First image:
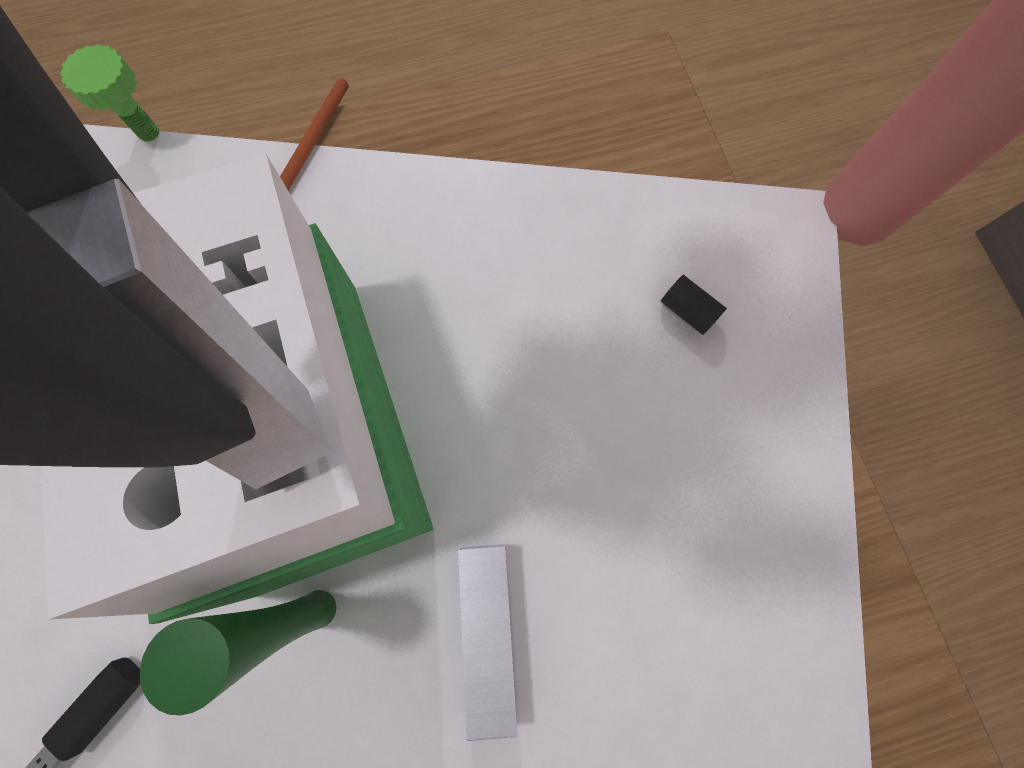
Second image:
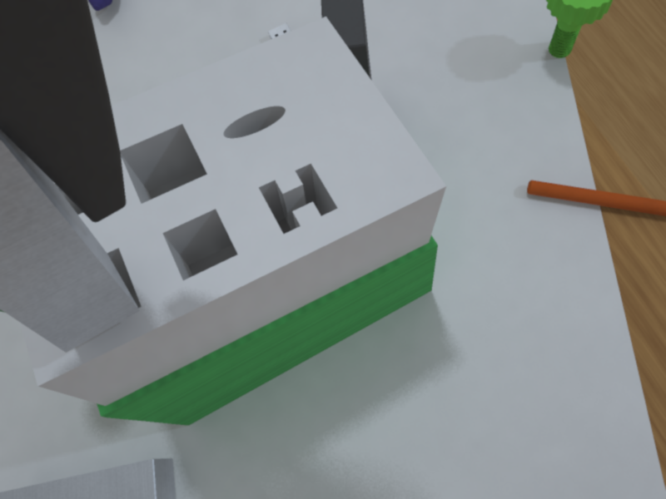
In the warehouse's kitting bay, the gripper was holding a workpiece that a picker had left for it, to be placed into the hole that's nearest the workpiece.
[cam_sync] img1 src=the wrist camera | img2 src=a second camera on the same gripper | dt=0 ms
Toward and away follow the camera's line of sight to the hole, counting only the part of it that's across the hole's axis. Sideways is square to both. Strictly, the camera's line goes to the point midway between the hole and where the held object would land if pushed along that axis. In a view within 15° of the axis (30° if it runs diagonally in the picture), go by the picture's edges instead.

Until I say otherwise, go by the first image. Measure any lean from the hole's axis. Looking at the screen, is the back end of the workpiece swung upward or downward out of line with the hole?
upward
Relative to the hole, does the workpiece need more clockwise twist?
Yes.
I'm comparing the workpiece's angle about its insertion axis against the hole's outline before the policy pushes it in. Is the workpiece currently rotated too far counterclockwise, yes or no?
Yes.
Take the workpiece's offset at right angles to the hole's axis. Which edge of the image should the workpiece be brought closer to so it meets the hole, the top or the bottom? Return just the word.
bottom
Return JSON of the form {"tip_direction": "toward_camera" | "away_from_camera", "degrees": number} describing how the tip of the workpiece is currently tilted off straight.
{"tip_direction": "toward_camera", "degrees": 4}
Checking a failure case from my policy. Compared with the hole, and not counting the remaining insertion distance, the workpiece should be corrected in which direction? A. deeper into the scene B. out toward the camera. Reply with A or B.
A
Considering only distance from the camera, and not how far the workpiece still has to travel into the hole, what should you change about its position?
Move it farther from the camera
